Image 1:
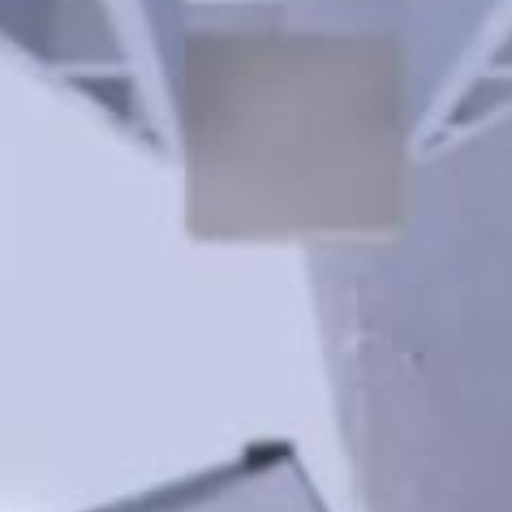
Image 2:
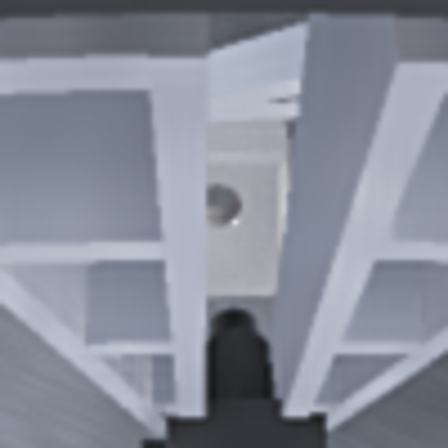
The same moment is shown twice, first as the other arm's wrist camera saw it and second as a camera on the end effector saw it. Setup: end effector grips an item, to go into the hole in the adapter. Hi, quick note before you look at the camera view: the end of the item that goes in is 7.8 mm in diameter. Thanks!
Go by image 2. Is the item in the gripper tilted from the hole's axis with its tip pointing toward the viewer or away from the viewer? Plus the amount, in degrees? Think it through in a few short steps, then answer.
If it were straight, the item would be seen about 39° from end-on
It's seen about 41° from end-on
Its back end leans 41 - 39 = 2° away from the viewer, so its tip points toward the viewer
Answer: Toward, 2 degrees

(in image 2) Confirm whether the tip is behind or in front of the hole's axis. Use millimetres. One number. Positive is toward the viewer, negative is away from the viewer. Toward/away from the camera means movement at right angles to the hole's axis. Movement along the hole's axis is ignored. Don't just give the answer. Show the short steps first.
Image 2: tip at [233, 326], hole at [217, 205]
Image 1: tip at [268, 443], hole at [255, 242]
Let g be the gap along the axis, d the offset away from image 2's camera, and s the offset to the right in image 2
s ≈ 1.3 mm
In image 2 it looks 18.1 mm out along the axis: 0.54 g + 0.84 d - 0.01 s = 18.1
In image 1 it looks 30.0 mm out along the axis: 1.0 g - 0.01 s = 30.0
Solving: g = 30.0 mm, d = 2.3 mm
Answer: -2.3

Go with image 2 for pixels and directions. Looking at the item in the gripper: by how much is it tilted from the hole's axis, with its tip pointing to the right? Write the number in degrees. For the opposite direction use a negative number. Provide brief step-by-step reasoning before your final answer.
Tip at [233, 326]
20 mm back along its center line: [242, 423]
If it were straight, that would be at [239, 419]
The difference has a component of 2.4 px to the right
At about 7.35 px/mm, that's 2.4 / 7.35 = 0.3 mm
Its back end leans asin(0.3 / 20) = 1° that way, so its tip points to the left
Answer: -1
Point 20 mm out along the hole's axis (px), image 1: [255, 376]
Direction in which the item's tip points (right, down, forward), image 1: [-0.04, -1.00, 0.05]
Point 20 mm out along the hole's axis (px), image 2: [221, 275]
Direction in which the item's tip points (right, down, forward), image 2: [-0.06, -0.76, 0.65]
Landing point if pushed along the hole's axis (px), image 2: [225, 216]
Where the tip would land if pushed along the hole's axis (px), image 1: [269, 242]

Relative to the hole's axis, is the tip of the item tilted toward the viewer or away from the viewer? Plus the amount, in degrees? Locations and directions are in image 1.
Away, 1 degree
